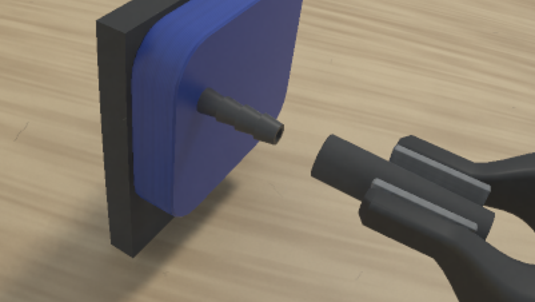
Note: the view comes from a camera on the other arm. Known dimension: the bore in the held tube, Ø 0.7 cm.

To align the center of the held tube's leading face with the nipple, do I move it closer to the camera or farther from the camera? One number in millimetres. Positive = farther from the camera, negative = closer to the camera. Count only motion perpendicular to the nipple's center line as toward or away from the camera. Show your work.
Leading end at [321, 154], nipple at [278, 134]
Gap along the axis ≈ 10.8 mm
Pushed straight on, it lands at [278, 135]
Its miss has a component of 0.1 px farther from the camera
Scale that way ≈ 1.27 px/mm
Offset = 0.1 / 1.27 = 0.1 mm
Answer: -0.1
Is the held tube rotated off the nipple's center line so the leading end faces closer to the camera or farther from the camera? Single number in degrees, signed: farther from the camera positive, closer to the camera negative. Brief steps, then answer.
If it were straight, the held tube would be seen about 78° from end-on
It's seen about 82° from end-on
Its tail end leans 82 - 78 = 4° farther from the camera, so its leading end points closer to the camera
Answer: -4
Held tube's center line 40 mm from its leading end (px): [483, 234]
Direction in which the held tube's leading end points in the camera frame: [-0.86, -0.42, 0.30]
